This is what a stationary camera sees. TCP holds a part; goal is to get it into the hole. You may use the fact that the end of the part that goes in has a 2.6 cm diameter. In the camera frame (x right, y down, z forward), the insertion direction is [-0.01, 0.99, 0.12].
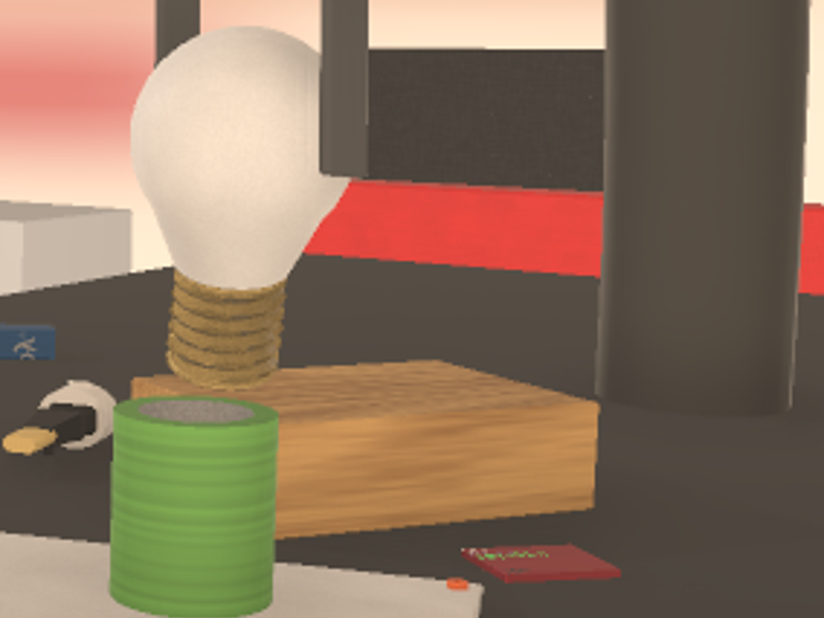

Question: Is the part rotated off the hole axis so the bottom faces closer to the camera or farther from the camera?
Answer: Farther
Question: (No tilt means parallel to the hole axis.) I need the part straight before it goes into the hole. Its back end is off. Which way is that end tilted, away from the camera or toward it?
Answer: Toward the camera.
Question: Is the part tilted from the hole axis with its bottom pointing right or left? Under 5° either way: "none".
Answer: none
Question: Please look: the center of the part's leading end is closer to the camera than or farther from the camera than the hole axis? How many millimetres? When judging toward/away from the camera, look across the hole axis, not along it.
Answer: Unclear from this view: somewhere between 11 mm closer and 4 mm farther. A closer look or another angle would help.
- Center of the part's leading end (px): (221, 365)
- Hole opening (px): (195, 410)
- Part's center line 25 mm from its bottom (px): (230, 268)
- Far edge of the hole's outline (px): (196, 400)
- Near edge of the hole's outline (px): (195, 422)
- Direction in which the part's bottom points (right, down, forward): [-0.02, 0.90, 0.43]
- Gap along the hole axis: 11 mm
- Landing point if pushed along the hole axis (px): (220, 410)
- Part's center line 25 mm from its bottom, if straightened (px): (224, 258)
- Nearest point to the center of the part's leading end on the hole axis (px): (197, 365)
